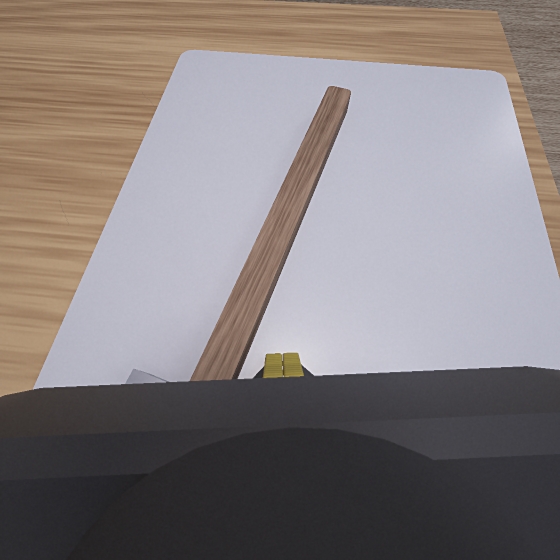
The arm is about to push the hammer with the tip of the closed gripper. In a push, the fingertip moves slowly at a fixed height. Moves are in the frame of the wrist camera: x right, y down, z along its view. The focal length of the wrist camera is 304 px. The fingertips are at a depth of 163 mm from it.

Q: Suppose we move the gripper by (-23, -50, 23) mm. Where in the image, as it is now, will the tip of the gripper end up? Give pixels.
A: (244, 271)

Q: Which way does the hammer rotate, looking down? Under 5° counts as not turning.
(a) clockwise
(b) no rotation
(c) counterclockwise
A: c
